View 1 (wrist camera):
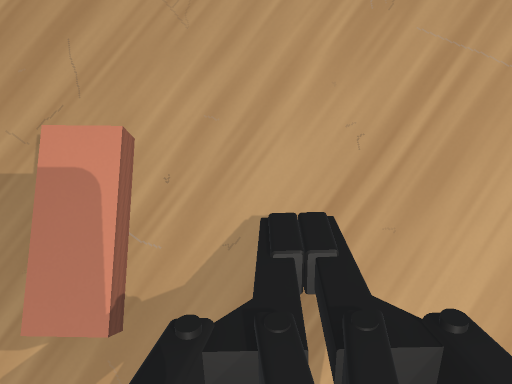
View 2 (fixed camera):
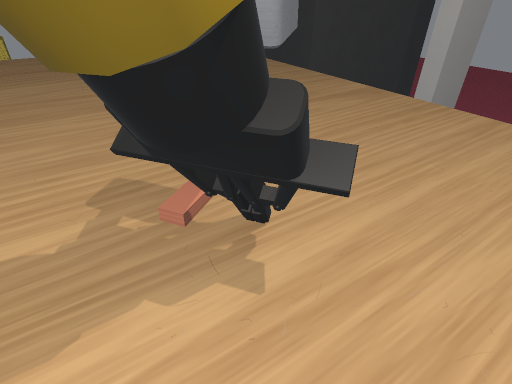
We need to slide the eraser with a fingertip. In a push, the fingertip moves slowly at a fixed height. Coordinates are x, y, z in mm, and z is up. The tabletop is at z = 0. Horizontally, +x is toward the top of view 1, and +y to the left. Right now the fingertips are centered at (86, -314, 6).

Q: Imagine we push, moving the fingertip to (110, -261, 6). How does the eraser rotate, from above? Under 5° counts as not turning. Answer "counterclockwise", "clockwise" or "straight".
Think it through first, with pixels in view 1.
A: The push goes from (297, 231) to (103, 144).
In view 1, it goes mostly left.
The center of mass is at (82, 228).
The push's line passes above the center of mass.
Pushing left, above the center of mass, turns it counterclockwise.
Answer: counterclockwise
